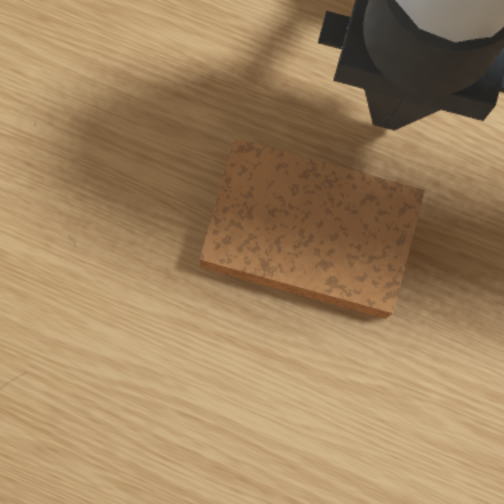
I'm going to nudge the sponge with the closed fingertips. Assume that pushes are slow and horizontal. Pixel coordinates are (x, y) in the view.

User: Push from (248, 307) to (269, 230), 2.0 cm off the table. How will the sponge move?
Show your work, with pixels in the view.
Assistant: In the view, it goes mostly up.
The center of mass is at (310, 229).
The push's line passes left of the center of mass.
Pushing up, left of the center of mass, turns it clockwise.
Answer: It slides, and turns clockwise by about 15° (seen from above).
